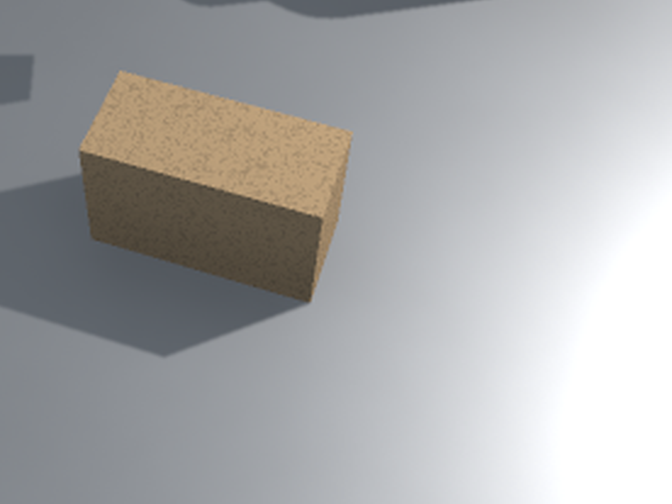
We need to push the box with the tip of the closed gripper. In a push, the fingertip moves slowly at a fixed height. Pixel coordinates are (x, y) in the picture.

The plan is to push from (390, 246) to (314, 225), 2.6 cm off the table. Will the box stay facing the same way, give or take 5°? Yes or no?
Yes
